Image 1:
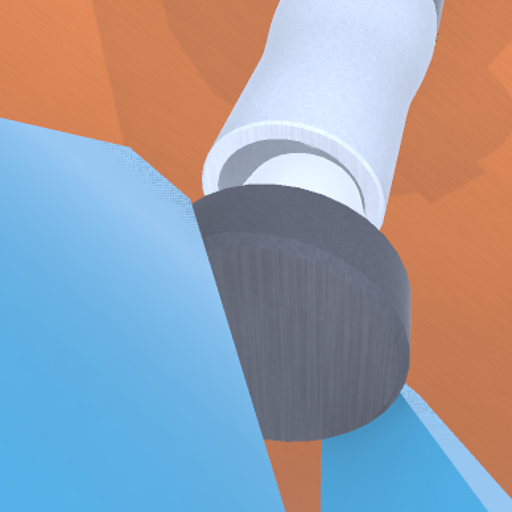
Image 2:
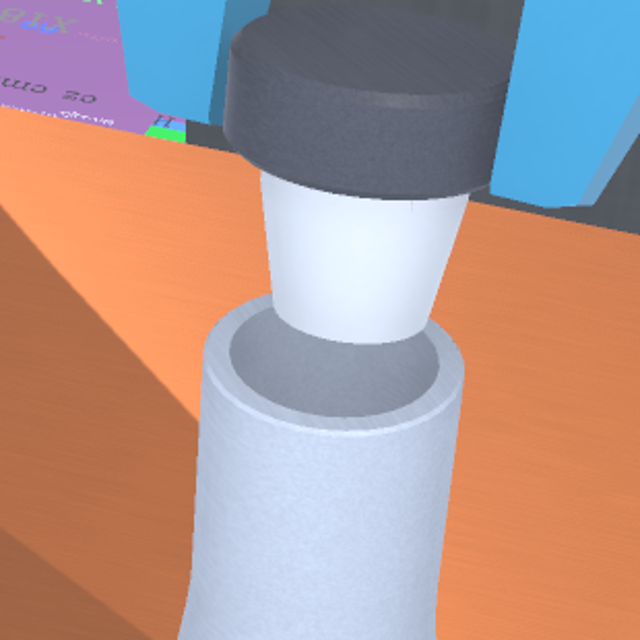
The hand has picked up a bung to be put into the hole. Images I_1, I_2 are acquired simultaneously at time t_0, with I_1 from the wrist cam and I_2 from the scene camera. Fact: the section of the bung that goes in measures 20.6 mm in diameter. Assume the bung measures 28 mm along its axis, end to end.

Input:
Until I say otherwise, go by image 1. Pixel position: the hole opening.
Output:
(289, 201)

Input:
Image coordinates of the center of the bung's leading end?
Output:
(302, 204)

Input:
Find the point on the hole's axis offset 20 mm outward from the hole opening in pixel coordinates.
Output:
(249, 307)

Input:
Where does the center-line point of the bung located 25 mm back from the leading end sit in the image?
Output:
(266, 335)

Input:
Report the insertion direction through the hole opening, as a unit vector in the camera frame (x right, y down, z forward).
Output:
[0.31, -0.66, 0.69]

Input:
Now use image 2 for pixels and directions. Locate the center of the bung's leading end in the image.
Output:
(350, 310)

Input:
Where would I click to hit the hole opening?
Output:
(334, 355)

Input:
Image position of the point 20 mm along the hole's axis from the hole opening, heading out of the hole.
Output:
(350, 183)

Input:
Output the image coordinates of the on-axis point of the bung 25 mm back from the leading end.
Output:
(376, 75)

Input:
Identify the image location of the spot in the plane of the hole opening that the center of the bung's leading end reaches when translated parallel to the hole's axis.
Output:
(348, 337)

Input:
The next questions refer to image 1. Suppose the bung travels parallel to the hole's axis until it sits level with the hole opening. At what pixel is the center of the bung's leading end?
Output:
(307, 189)

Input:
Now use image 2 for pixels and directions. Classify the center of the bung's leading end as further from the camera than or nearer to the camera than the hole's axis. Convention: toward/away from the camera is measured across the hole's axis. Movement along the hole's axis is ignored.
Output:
Further

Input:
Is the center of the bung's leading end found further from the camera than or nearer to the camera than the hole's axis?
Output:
Further

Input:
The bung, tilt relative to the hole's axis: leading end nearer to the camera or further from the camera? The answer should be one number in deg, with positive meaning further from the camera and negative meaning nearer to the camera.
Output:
-9

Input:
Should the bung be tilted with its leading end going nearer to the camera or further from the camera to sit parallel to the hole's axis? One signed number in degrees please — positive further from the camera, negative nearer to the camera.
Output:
9

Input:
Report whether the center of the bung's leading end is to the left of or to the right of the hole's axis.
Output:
Right
